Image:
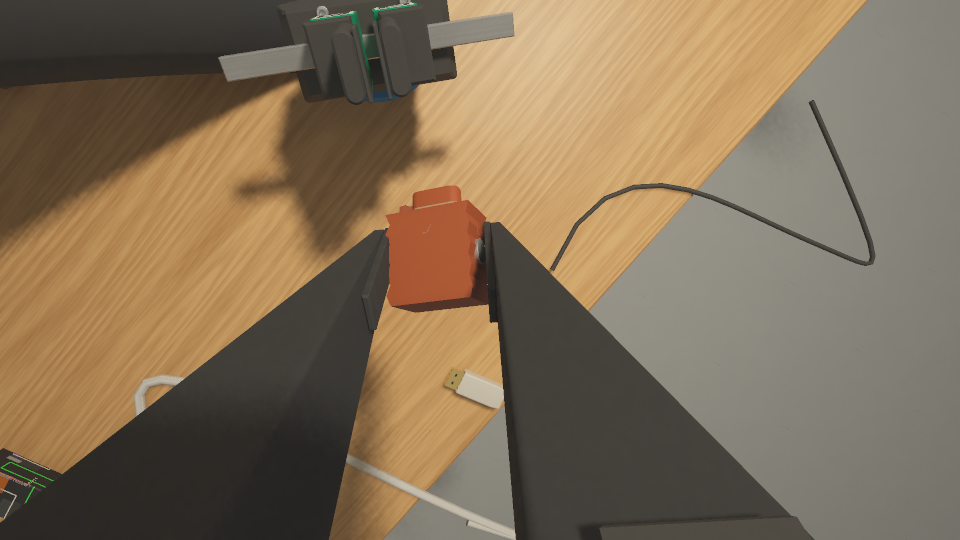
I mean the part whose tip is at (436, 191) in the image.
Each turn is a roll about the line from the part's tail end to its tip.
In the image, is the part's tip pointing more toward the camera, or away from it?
away
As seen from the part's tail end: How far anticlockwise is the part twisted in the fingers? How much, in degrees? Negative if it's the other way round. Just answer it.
17.3
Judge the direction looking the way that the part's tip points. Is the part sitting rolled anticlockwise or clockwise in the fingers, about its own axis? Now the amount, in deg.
anticlockwise, 17.3 degrees
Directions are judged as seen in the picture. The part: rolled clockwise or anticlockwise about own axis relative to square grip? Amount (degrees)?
anticlockwise, 17.3 degrees
